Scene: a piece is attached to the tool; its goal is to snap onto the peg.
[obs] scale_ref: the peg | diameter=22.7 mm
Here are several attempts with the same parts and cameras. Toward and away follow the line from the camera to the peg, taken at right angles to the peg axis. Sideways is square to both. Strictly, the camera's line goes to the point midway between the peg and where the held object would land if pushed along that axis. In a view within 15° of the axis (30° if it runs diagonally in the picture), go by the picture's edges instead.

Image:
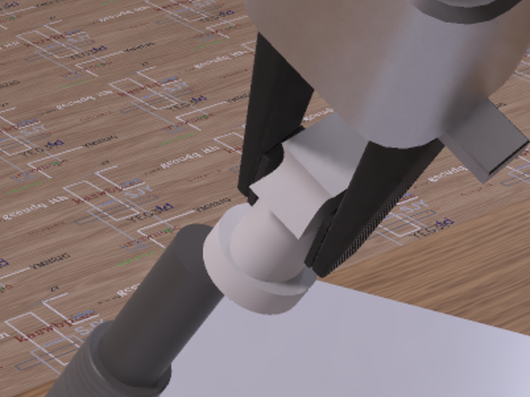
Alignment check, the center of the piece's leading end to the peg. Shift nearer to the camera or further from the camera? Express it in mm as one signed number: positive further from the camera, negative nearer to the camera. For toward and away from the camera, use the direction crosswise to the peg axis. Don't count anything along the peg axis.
5
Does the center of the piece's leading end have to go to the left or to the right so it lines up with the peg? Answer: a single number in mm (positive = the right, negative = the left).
-13
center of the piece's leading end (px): (252, 268)
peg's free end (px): (209, 254)
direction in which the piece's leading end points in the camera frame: [-0.41, 0.59, 0.70]

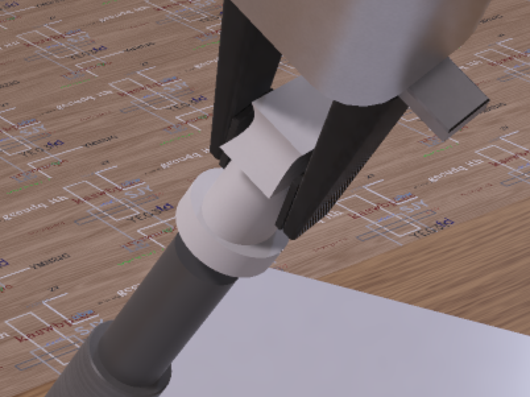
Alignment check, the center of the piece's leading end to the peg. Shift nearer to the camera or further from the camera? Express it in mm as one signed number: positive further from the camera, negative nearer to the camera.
0
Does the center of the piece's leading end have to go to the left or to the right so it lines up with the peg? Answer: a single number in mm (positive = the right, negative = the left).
0
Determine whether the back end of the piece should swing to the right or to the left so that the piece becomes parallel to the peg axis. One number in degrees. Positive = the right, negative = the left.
0
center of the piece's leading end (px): (225, 232)
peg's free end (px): (209, 254)
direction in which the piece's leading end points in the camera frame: [-0.41, 0.59, 0.69]

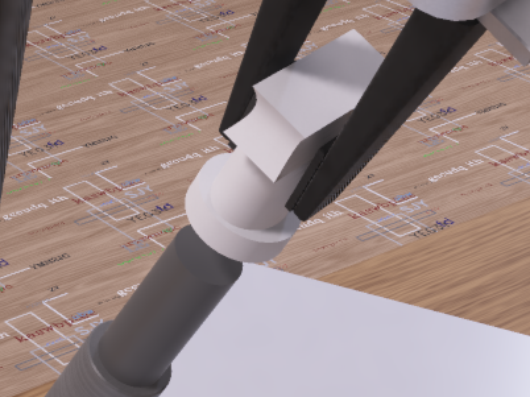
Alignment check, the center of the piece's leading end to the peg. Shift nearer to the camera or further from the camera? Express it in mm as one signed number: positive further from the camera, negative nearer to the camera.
0
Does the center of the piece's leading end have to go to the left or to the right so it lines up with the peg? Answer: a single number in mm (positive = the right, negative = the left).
0
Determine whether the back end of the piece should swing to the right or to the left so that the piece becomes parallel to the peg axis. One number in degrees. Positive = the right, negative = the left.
2
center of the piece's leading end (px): (236, 218)
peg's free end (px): (209, 254)
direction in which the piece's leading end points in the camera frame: [-0.37, 0.60, 0.71]

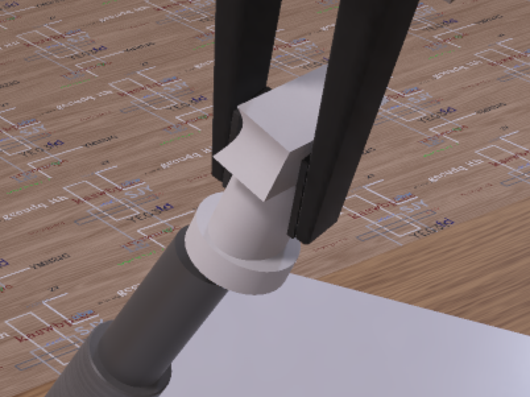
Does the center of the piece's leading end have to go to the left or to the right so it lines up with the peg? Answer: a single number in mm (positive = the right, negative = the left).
-7
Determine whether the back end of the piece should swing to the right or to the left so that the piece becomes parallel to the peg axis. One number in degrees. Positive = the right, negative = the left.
8
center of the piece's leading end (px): (236, 254)
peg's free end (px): (209, 254)
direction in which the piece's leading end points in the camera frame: [-0.32, 0.69, 0.65]
